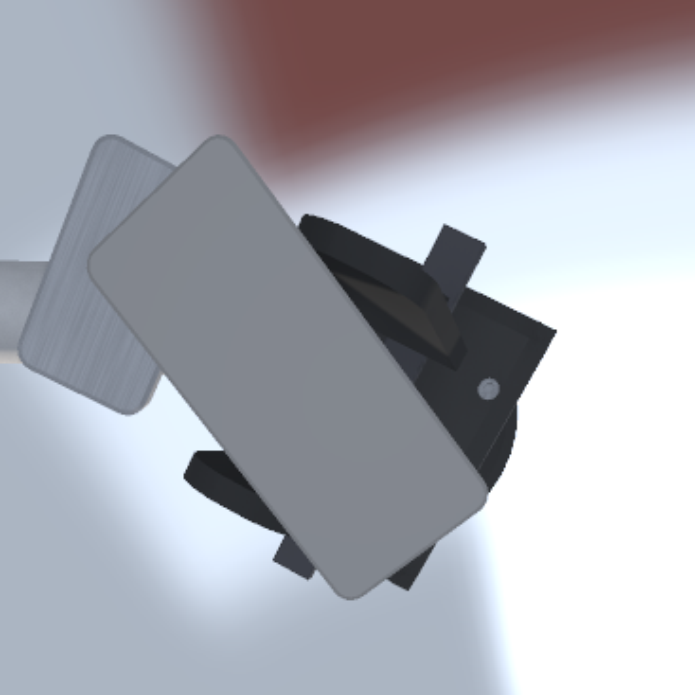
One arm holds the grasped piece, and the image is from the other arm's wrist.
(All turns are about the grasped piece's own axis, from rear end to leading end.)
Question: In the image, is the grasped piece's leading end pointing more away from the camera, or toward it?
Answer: toward
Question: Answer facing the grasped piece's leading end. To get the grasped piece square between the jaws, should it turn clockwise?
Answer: no
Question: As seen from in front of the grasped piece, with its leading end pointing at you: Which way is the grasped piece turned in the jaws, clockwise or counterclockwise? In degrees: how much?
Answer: 24.8° clockwise
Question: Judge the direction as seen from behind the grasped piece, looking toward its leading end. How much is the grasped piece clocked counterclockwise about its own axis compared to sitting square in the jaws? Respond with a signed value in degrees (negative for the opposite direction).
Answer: 24.8
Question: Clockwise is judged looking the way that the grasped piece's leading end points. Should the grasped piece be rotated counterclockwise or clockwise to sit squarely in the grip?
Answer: clockwise
